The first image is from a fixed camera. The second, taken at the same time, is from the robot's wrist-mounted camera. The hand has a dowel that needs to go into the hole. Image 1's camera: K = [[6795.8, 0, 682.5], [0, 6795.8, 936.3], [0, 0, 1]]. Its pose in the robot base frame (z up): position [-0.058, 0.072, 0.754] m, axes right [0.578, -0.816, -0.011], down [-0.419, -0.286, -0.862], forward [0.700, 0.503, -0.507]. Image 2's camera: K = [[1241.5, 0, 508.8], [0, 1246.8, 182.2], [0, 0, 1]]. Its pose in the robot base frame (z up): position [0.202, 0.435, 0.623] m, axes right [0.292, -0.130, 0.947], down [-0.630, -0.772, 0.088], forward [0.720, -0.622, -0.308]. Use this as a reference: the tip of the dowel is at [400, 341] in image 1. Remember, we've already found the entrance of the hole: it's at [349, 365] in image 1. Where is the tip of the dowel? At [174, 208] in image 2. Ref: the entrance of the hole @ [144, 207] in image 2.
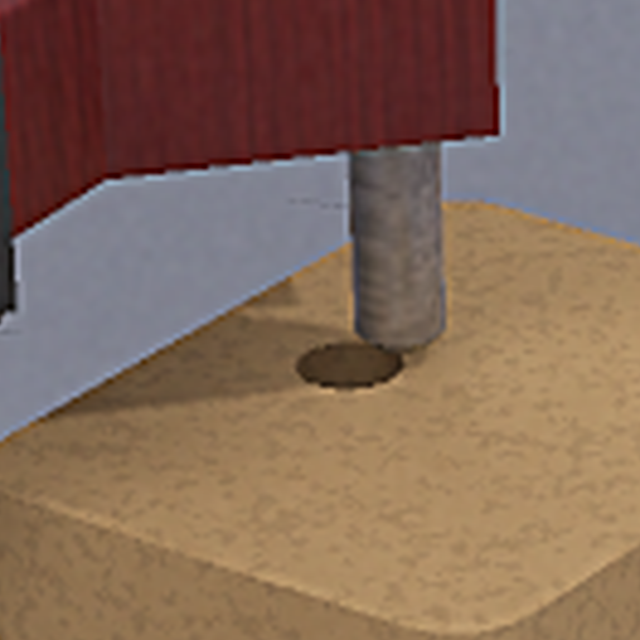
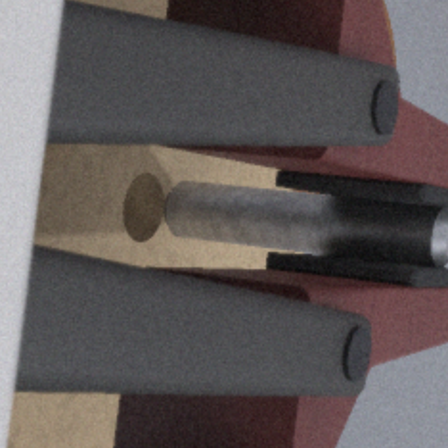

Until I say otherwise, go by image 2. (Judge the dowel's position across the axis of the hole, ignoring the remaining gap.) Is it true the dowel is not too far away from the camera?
No

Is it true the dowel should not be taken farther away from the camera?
Yes

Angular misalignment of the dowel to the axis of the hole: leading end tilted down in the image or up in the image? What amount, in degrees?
0 degrees
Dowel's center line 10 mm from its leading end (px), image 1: [396, 214]
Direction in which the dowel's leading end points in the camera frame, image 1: [0.01, 0.86, 0.51]
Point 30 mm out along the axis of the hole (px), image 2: [385, 234]
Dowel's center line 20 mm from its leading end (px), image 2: [328, 225]
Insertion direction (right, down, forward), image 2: [-0.95, -0.09, 0.31]
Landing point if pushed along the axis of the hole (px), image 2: [163, 206]
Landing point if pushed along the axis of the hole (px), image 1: [401, 358]

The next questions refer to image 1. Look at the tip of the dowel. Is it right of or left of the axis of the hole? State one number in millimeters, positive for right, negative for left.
3.8

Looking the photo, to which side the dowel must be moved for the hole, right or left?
Left
